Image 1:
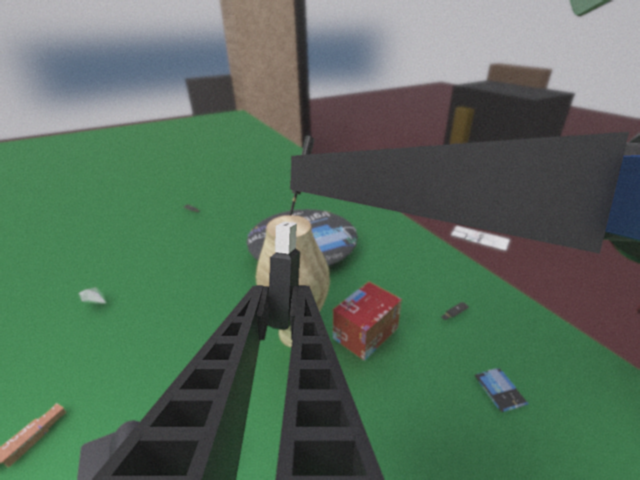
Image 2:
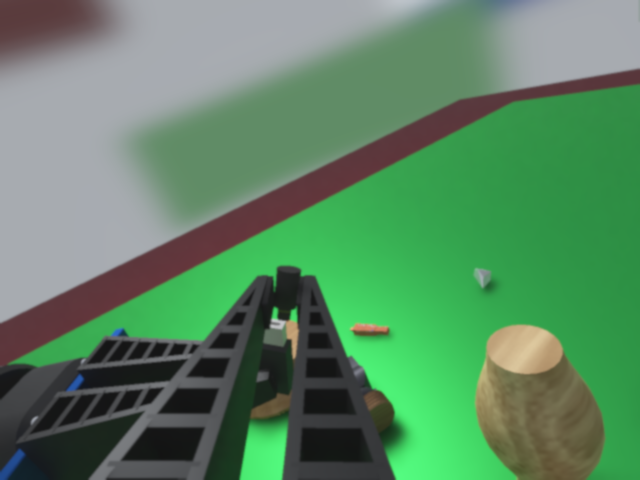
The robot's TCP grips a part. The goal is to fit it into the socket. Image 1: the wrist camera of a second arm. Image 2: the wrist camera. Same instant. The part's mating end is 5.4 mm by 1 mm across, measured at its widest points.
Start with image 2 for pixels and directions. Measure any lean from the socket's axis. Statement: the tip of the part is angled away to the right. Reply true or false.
false

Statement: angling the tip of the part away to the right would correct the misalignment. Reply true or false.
true

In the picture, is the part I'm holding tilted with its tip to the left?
Yes

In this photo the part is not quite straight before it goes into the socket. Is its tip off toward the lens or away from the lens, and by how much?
Away from the lens, 13°

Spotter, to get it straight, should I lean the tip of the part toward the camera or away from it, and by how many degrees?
Toward the camera, 13°

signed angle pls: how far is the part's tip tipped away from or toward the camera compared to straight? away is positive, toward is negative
+13°

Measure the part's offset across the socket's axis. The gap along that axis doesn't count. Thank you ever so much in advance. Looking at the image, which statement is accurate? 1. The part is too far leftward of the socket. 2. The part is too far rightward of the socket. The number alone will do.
2

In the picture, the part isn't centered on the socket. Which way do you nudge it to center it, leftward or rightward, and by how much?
Leftward, 4 mm

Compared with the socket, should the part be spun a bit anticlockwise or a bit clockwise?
clockwise

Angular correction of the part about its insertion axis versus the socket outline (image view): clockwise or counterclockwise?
clockwise

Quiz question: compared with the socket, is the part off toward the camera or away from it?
Toward it
